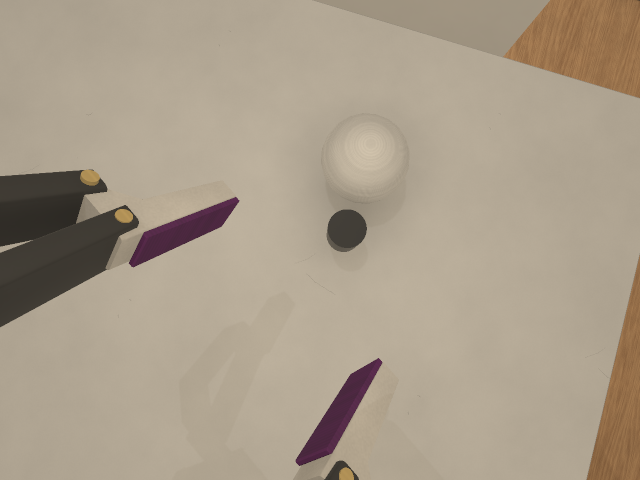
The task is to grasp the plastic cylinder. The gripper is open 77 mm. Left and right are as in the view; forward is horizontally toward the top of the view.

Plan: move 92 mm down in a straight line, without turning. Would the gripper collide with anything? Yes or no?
No
